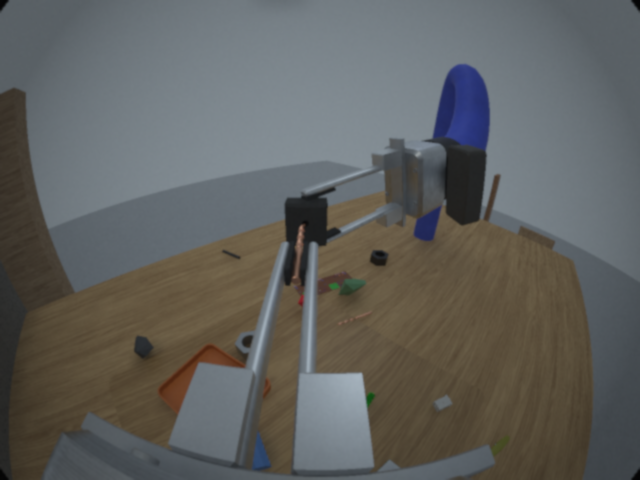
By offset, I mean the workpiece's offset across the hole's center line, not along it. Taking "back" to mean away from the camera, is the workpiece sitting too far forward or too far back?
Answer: too far forward
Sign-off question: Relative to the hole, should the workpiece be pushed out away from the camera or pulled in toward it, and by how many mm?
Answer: Out away from the camera, 2.0 mm
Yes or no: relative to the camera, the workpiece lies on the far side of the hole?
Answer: No
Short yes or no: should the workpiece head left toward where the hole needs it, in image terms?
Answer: No
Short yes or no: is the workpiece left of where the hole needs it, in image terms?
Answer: Yes
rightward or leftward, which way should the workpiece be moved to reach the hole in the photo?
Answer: rightward
